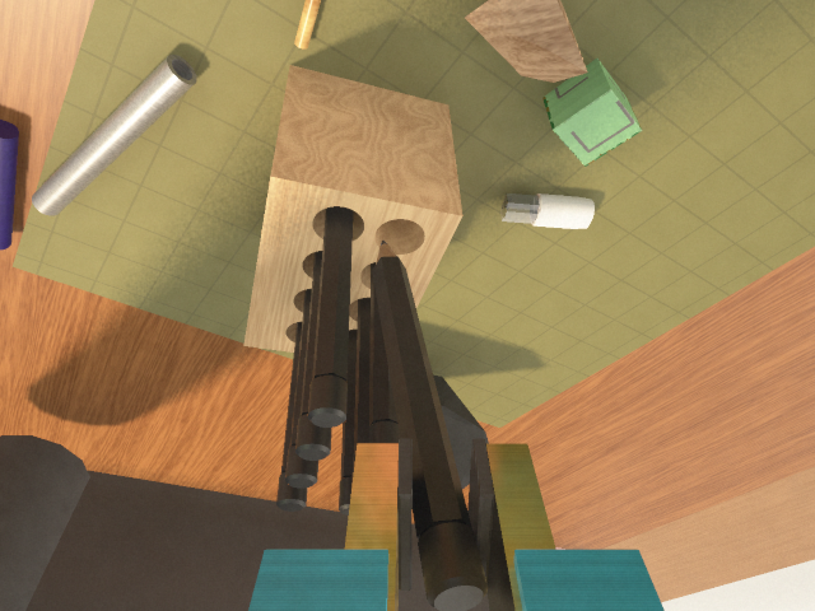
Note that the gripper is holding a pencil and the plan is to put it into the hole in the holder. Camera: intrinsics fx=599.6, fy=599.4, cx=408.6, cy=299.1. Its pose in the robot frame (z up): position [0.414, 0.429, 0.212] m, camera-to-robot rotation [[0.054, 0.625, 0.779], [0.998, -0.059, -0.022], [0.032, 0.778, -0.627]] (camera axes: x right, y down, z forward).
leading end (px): (383, 241)
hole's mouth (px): (399, 237)
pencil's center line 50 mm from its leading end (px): (404, 340)
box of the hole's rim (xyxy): [374, 219, 424, 254]
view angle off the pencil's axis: 30 deg
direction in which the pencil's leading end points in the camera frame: [-0.14, -0.57, 0.81]
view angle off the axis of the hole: 45 deg
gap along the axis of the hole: 13 mm
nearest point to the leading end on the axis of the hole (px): (400, 265)
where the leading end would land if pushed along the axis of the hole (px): (383, 213)
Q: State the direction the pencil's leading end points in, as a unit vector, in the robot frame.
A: [0.26, -0.12, -0.96]
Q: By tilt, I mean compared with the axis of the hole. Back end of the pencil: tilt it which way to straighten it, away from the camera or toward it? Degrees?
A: Away from the camera, 16°
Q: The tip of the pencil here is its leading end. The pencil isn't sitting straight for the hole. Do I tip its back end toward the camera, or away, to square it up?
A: Away
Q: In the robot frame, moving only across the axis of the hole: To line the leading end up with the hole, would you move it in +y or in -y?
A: +y
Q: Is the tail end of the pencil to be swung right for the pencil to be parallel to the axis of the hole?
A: no
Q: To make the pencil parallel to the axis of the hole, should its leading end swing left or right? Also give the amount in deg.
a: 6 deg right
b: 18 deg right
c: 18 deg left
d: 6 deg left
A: a
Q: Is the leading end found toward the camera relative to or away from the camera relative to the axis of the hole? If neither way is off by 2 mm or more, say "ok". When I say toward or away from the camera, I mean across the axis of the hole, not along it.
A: toward
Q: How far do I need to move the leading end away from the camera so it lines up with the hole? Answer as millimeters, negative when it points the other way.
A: 11
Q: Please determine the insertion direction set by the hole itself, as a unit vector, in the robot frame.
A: [0.00, 0.00, -1.00]
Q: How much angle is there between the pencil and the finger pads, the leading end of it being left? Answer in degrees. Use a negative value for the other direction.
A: 8
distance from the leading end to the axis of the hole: 13 mm
